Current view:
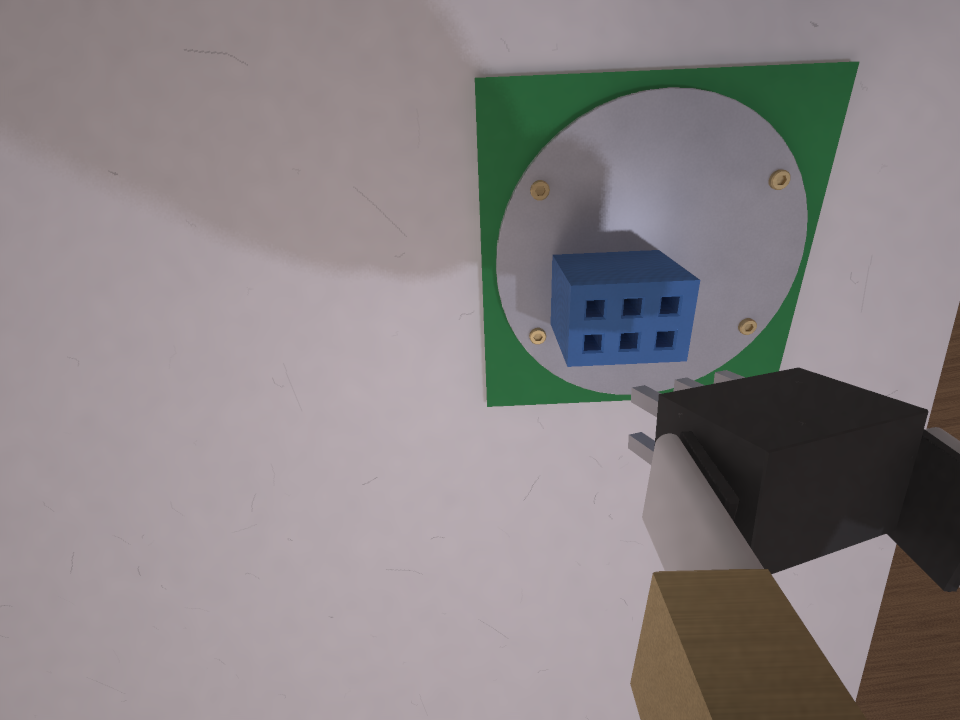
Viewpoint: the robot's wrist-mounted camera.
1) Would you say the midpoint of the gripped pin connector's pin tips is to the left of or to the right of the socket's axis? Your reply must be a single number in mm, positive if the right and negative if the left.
-2.3
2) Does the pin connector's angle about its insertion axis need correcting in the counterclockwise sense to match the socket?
Yes.
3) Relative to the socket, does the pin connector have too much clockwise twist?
Yes.
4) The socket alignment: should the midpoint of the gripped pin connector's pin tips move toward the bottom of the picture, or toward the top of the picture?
up
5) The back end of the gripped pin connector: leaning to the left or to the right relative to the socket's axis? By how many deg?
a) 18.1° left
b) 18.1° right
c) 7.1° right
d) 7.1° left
b
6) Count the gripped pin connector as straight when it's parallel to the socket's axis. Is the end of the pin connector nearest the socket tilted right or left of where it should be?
left
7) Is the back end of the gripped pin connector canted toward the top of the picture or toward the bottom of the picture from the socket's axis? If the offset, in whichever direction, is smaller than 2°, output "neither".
up
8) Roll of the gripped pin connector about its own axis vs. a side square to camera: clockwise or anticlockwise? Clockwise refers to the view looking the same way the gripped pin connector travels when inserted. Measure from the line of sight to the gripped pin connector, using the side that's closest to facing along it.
anticlockwise
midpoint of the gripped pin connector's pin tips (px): (677, 408)
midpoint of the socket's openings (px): (631, 325)
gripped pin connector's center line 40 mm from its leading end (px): (839, 495)
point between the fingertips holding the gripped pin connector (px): (784, 474)
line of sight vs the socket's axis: 28.8°
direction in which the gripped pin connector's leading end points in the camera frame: [-0.33, -0.28, 0.90]
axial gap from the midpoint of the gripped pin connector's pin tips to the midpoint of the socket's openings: 47.1 mm
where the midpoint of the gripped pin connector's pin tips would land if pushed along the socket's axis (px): (623, 331)
